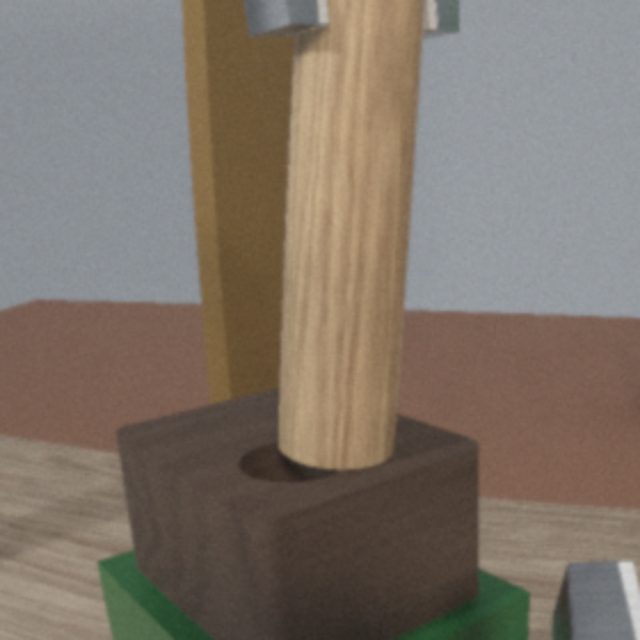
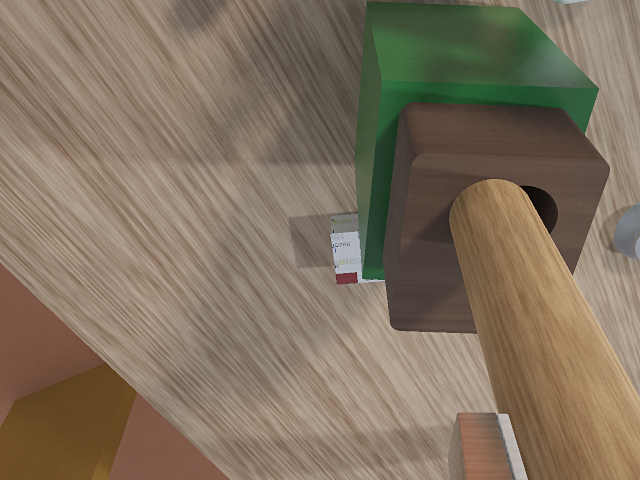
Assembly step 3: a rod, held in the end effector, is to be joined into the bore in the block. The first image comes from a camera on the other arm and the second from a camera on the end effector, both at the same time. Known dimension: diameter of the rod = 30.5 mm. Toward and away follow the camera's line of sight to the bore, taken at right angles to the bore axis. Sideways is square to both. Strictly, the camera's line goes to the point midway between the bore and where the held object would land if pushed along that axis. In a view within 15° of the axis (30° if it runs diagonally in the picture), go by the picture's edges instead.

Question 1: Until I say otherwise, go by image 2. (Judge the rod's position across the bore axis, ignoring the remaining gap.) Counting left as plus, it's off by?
7.9 mm
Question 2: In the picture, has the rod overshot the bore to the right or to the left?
It has overshot to the left.
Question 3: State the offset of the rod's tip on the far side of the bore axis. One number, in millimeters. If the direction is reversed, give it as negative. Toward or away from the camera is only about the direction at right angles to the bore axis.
-7.7
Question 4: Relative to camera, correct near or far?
Far
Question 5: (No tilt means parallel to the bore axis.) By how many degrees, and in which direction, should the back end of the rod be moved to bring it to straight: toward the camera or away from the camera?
7°, away from the camera
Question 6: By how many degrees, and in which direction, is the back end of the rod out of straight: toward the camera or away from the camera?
7°, toward the camera
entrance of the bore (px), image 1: (297, 459)
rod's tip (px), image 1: (336, 444)
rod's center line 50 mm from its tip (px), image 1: (346, 257)
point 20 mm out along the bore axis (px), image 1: (291, 385)
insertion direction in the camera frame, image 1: [0.05, 0.97, 0.22]
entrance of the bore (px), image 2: (516, 220)
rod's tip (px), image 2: (490, 216)
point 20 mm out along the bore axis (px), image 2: (530, 252)
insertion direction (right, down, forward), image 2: [0.01, -0.58, 0.82]
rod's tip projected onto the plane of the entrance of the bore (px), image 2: (489, 213)
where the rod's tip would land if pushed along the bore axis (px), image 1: (336, 451)
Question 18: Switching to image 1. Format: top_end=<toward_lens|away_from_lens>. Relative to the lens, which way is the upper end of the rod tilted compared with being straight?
top_end=toward_lens
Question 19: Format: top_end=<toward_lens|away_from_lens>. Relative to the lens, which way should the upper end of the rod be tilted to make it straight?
top_end=away_from_lens
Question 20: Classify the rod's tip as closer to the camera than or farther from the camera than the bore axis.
farther
